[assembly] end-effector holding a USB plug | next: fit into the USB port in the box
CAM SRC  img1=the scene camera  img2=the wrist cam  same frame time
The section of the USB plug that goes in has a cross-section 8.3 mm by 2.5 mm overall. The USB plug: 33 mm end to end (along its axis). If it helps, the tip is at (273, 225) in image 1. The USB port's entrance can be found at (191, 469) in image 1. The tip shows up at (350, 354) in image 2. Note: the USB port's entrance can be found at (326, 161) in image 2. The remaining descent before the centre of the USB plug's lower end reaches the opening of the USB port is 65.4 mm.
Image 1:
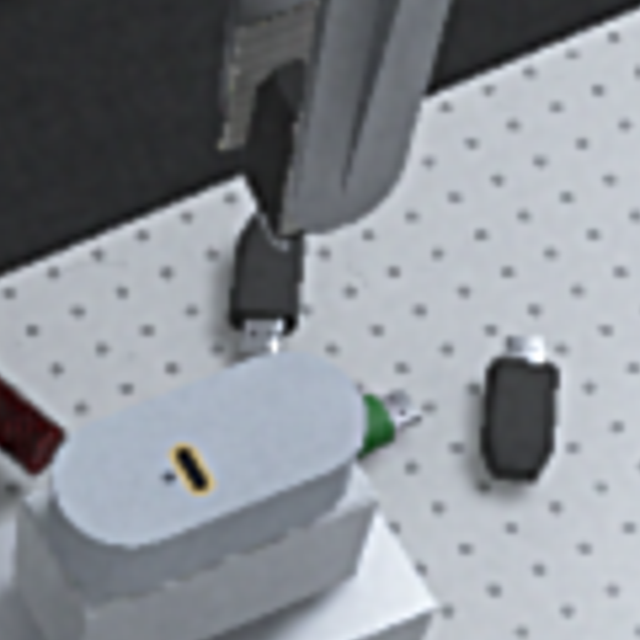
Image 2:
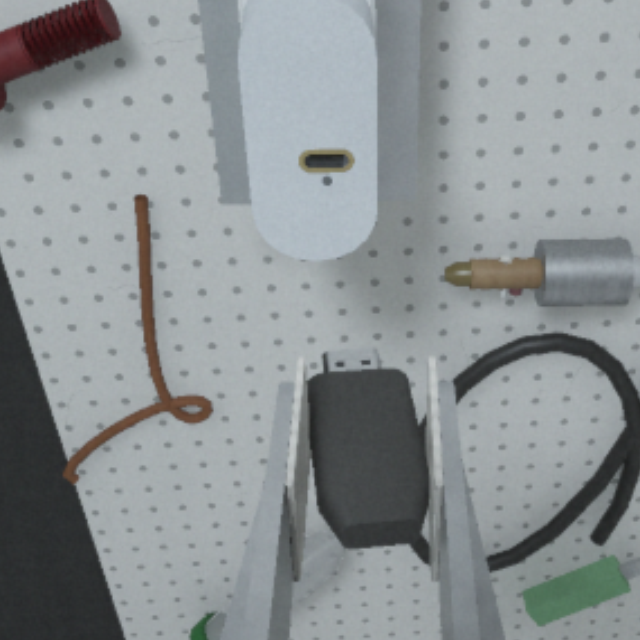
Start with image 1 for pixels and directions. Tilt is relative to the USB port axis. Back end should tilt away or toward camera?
away
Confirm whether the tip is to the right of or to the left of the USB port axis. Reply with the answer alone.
Right
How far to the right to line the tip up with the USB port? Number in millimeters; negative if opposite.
-5
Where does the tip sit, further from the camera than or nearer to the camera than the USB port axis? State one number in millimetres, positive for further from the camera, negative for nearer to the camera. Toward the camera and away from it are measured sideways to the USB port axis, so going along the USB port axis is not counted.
0
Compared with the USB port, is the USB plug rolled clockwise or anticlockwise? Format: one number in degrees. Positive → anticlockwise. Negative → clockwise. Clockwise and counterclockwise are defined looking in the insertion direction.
-1.6
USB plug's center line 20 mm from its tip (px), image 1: (290, 146)
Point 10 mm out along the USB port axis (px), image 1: (198, 435)
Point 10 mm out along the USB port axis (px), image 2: (326, 186)
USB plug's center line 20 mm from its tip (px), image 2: (367, 456)
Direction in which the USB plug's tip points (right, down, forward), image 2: [-0.14, -0.68, 0.72]
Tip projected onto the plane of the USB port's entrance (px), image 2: (341, 143)
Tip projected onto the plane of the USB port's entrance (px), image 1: (220, 475)
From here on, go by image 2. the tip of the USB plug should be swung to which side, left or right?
right
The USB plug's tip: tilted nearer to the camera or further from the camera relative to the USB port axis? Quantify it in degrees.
3.8 degrees nearer
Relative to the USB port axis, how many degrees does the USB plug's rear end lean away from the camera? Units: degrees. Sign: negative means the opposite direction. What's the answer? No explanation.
3.8
